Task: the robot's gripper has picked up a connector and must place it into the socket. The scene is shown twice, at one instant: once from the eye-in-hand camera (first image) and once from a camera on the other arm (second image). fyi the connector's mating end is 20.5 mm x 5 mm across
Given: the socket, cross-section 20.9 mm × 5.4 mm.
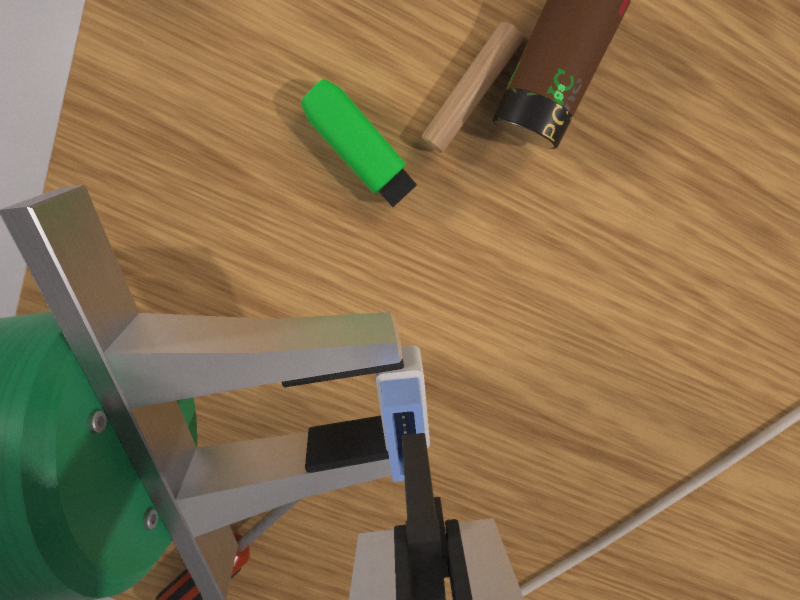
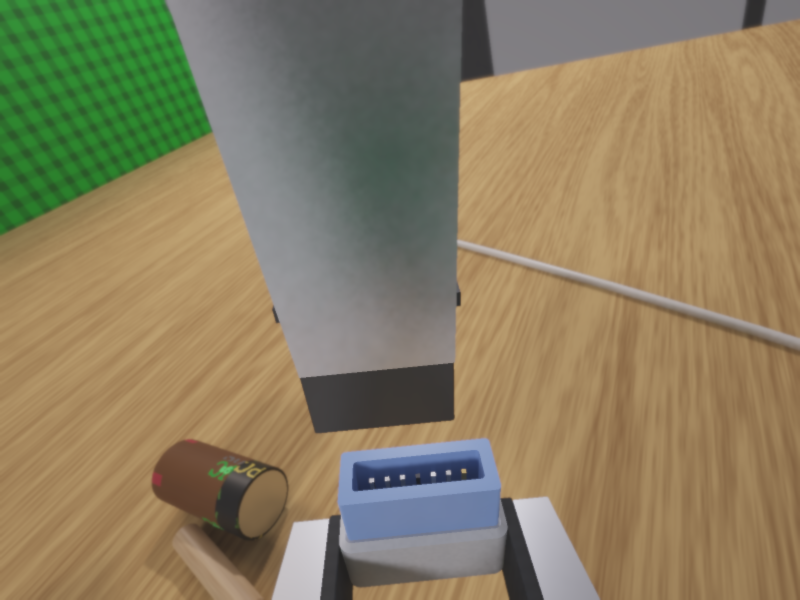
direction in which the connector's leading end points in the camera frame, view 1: [-0.06, -0.45, 0.89]
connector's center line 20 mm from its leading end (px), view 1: (426, 556)
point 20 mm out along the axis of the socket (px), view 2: (408, 378)
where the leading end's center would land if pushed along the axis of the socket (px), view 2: (391, 461)
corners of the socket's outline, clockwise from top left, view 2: (353, 462), (478, 449), (485, 478), (351, 491)
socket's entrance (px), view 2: (417, 469)

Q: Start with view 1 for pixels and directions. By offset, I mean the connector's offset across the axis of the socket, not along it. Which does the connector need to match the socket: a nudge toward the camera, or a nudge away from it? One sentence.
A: It needs a nudge away from the camera.

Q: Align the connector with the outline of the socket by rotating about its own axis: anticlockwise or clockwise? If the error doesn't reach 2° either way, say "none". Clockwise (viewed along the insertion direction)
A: none
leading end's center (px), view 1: (417, 467)

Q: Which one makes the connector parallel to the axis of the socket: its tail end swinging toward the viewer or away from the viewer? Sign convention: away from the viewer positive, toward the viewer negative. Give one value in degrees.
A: -0.3

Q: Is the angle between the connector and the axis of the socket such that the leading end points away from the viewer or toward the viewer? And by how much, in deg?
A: toward, 0.3°
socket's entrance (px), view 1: (406, 444)
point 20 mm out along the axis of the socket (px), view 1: (412, 517)
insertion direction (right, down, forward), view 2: [0.08, 0.83, 0.55]
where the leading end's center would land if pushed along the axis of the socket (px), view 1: (413, 431)
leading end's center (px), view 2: (384, 415)
